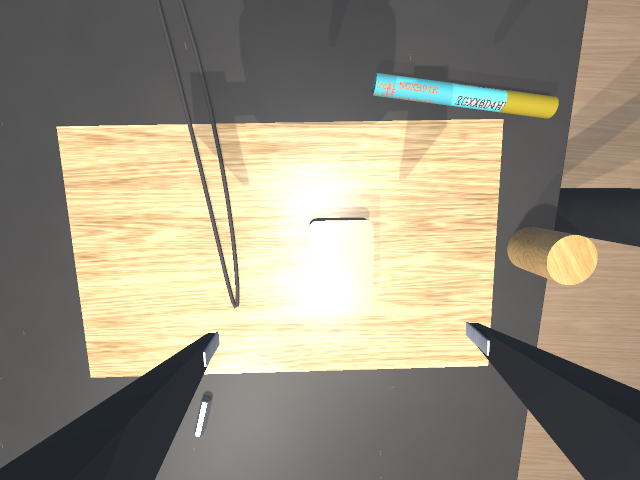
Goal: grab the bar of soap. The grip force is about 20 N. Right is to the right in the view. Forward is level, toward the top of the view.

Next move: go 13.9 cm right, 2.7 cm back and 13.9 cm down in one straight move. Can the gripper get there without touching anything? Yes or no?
Yes
